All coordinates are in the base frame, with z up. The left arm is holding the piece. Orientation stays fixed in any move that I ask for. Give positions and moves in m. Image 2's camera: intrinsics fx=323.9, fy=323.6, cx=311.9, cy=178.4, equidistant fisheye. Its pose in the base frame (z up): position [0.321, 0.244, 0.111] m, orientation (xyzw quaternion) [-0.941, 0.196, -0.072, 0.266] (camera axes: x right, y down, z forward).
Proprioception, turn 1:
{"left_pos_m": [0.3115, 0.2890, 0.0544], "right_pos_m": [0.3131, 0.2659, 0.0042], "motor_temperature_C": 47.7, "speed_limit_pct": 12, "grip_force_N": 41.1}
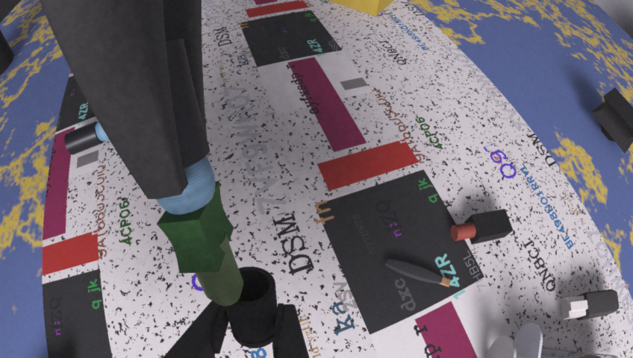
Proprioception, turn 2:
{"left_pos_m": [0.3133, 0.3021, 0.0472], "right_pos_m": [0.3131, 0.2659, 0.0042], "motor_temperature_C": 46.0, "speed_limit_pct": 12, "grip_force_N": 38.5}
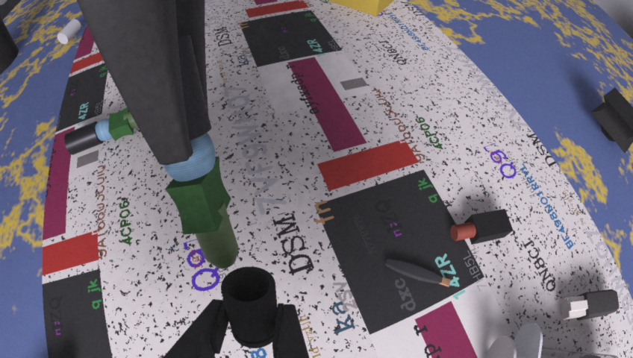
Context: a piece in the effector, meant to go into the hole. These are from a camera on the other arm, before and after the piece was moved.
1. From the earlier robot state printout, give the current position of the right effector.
[0.3131, 0.2659, 0.0042]
